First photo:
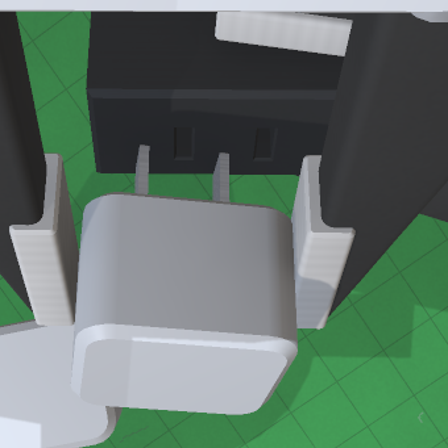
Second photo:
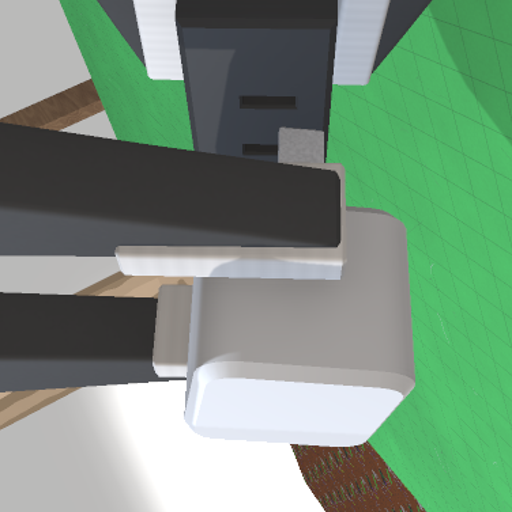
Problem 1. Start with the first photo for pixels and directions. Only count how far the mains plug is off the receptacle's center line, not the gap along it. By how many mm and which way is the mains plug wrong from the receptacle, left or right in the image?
6.8 mm left
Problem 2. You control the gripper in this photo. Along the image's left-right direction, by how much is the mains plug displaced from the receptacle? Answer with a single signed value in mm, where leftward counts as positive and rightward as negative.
+6.8 mm
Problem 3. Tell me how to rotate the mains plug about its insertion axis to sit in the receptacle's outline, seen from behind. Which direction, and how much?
Counterclockwise, 8.2 degrees
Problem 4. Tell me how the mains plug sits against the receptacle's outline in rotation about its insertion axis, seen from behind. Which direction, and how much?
Clockwise, 8.2 degrees
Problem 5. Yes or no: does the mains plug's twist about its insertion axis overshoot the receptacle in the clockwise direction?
Yes
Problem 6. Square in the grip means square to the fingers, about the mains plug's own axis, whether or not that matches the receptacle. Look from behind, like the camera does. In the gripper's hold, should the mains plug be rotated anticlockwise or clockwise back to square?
It should be rotated anticlockwise by 8.2 degrees.
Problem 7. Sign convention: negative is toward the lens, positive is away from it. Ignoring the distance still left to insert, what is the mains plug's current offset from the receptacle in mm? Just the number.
3.5
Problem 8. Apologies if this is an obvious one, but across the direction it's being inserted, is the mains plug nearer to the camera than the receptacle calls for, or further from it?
further
